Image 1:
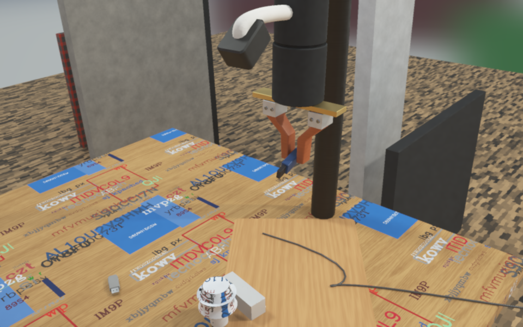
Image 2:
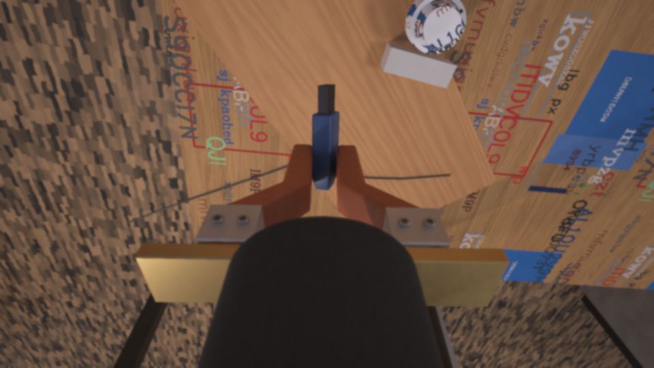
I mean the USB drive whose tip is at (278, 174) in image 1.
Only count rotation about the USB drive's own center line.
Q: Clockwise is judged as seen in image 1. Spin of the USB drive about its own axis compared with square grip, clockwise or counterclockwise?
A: clockwise
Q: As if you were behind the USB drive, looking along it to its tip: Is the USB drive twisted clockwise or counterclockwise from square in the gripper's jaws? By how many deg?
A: counterclockwise, 17°
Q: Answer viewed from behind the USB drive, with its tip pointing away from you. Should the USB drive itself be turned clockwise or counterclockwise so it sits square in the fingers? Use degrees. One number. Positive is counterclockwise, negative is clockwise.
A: -17
